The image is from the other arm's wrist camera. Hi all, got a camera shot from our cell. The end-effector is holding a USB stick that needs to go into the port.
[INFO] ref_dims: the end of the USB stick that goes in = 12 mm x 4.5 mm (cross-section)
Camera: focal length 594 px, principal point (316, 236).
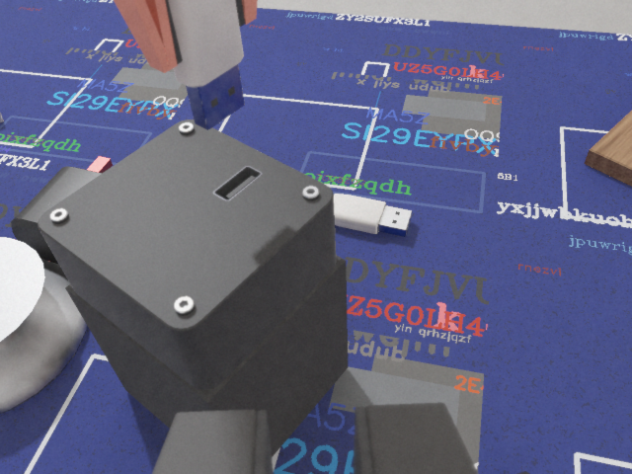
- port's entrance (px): (237, 183)
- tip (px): (220, 114)
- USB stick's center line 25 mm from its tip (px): (199, 10)
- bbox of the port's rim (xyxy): [213, 166, 261, 200]
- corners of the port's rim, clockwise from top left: (213, 192), (247, 166), (261, 173), (227, 200)
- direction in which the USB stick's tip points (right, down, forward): [0.05, 0.67, 0.74]
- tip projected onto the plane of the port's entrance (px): (235, 186)
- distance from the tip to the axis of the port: 1.3 mm
